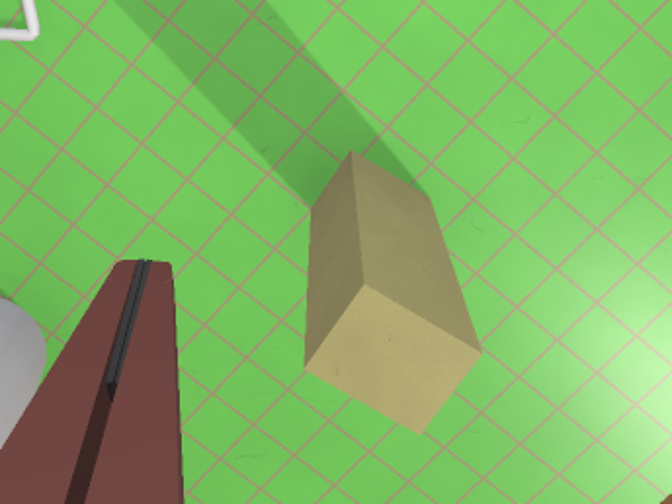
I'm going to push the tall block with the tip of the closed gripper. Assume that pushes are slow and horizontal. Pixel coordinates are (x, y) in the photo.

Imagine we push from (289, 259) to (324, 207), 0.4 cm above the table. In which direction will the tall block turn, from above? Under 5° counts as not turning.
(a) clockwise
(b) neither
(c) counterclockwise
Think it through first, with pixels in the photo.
In the photo, it goes mostly up.
The center of mass is at (379, 266). Projected to the push's height, it's at (370, 206).
The push's line passes left of the center of mass.
Pushing up, left of the center of mass, turns it clockwise.
Answer: a
